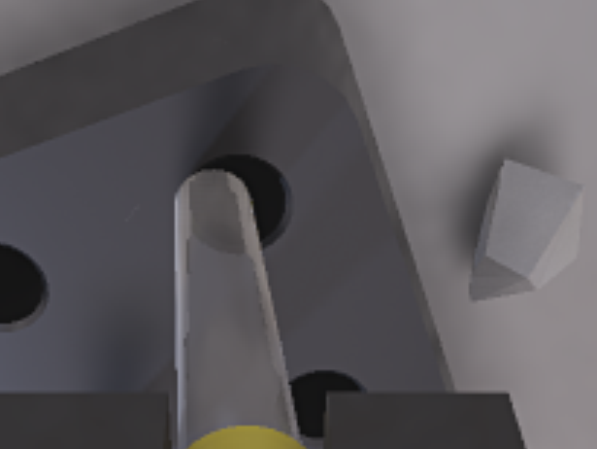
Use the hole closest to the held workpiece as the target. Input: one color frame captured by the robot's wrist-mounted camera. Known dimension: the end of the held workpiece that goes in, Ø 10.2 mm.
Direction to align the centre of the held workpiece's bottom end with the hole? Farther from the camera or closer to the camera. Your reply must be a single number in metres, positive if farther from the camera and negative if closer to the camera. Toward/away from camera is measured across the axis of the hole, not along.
0.0004
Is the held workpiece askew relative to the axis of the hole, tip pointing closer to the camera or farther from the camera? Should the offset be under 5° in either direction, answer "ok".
Farther
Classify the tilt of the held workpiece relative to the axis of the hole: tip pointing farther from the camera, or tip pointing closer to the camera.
Farther
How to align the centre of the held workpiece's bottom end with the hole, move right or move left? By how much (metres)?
Right, 0.0033 m
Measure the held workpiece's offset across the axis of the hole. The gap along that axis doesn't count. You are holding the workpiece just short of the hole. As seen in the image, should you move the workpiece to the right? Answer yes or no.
Yes
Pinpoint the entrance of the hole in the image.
(238, 205)
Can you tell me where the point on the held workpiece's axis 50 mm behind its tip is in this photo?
(231, 376)
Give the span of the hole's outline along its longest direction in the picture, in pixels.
96 px
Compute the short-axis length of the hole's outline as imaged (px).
87 px
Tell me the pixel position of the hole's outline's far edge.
(236, 248)
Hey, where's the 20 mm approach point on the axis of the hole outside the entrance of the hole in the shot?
(237, 282)
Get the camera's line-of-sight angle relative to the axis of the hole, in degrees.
27°
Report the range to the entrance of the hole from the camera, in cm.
15.1 cm
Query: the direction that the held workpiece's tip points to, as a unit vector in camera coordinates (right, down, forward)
[-0.06, -0.49, 0.87]
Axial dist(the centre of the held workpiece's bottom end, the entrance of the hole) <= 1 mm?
Yes
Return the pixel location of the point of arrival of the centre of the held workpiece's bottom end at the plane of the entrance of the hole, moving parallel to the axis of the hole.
(213, 202)
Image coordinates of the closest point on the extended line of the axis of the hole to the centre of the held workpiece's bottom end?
(238, 208)
